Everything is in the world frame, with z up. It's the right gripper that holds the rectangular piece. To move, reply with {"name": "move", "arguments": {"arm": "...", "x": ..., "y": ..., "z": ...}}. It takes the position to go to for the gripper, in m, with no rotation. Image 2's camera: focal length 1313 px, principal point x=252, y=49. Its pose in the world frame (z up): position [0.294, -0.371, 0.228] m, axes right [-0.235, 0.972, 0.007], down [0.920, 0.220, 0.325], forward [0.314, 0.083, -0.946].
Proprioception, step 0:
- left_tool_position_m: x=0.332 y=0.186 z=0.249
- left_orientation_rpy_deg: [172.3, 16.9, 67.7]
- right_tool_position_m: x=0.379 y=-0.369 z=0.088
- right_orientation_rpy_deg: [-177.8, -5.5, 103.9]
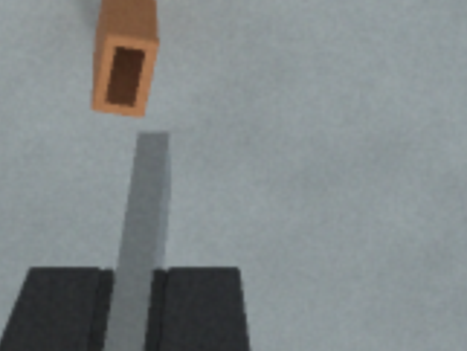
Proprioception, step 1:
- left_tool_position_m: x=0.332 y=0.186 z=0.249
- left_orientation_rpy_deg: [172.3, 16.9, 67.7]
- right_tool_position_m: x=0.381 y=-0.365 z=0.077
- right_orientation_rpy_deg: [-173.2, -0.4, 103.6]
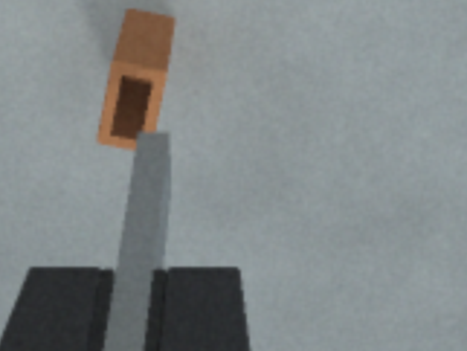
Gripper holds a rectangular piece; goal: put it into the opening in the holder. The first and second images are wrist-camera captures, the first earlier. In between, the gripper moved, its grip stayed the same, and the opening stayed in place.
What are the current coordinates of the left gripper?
x=0.332 y=0.186 z=0.249
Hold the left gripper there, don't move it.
{"name": "move", "arguments": {"arm": "left", "x": 0.332, "y": 0.186, "z": 0.249}}
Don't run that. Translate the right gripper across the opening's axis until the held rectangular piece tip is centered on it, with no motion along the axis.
{"name": "move", "arguments": {"arm": "right", "x": 0.378, "y": -0.370, "z": 0.077}}
